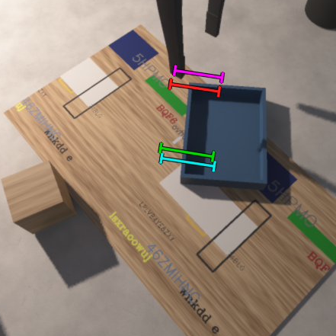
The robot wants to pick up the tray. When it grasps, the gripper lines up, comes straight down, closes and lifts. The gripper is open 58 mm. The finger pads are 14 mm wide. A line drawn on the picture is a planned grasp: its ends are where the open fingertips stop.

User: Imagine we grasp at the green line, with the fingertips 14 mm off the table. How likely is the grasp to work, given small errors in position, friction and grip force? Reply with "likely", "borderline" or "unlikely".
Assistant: likely
